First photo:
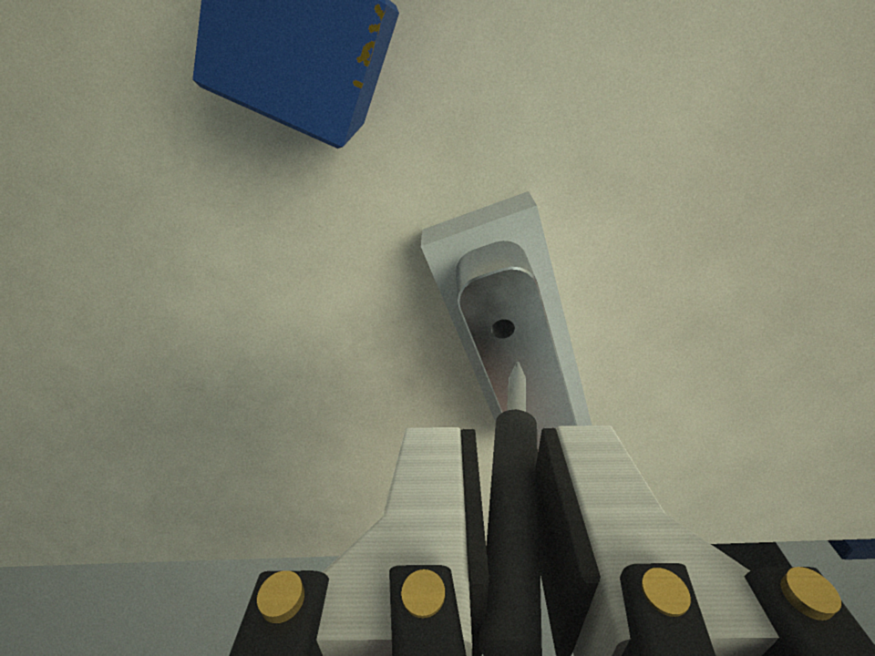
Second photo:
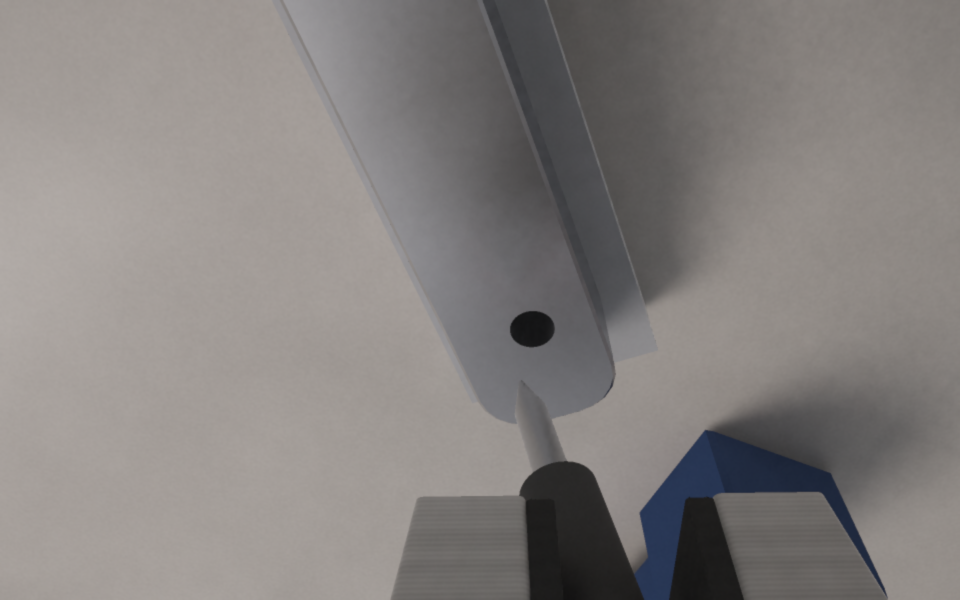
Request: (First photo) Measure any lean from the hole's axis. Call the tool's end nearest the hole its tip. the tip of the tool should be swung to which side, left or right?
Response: left
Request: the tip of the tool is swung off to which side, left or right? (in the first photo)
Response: right
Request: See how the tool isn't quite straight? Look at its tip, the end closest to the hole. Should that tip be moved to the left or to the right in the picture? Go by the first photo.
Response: Left
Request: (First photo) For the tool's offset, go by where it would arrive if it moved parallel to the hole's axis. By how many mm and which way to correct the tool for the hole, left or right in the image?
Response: 1.6 mm left
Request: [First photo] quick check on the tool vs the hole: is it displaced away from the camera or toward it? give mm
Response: away from the camera, 1.6 mm
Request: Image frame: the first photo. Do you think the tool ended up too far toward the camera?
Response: No
